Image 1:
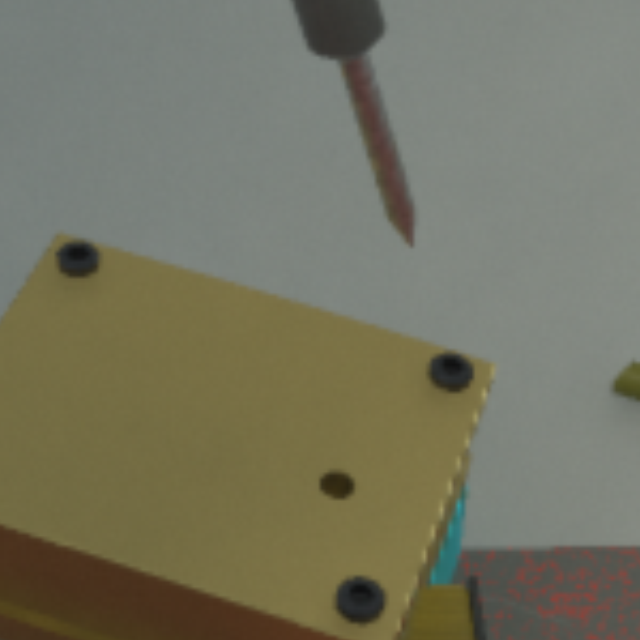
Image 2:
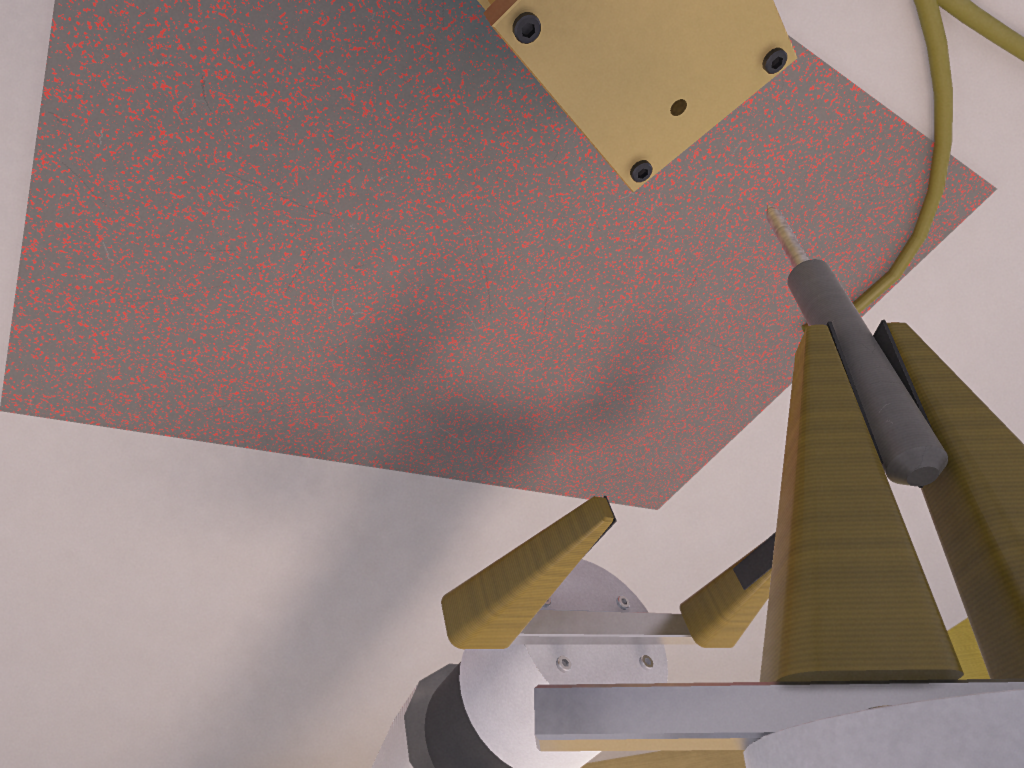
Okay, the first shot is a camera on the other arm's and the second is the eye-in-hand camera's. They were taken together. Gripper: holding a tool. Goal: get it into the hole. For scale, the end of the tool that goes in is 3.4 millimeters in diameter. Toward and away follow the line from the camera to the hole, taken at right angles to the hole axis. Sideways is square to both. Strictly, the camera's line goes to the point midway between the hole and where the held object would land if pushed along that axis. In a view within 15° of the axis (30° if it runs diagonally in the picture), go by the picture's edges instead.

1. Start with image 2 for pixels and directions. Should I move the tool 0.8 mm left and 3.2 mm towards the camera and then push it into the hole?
No. Tilt the tool's tail end 6° right and 20° away from the camera, pivoting on its tip. Then make that move, and slide it straight in.

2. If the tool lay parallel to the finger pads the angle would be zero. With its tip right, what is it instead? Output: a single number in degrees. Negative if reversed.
0
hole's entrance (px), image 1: (337, 485)
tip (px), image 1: (411, 245)
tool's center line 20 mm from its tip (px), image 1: (369, 109)
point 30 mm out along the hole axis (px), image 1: (368, 317)
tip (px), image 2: (768, 205)
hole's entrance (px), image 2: (678, 107)
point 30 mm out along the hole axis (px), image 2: (734, 172)
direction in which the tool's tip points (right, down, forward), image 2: [0.01, -0.66, 0.75]
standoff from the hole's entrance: 41.6 mm
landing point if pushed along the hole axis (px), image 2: (686, 112)
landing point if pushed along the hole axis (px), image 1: (362, 486)
